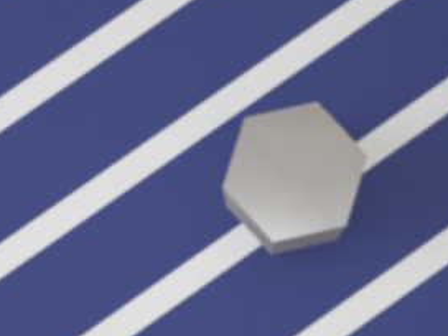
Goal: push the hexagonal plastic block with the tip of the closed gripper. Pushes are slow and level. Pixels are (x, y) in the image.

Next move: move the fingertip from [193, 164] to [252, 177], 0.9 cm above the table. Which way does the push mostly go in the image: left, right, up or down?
right

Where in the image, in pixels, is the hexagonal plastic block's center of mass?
[293, 182]

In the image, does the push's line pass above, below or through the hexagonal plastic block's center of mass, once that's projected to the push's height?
Through it

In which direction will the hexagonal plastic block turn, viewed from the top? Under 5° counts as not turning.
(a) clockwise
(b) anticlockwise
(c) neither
c
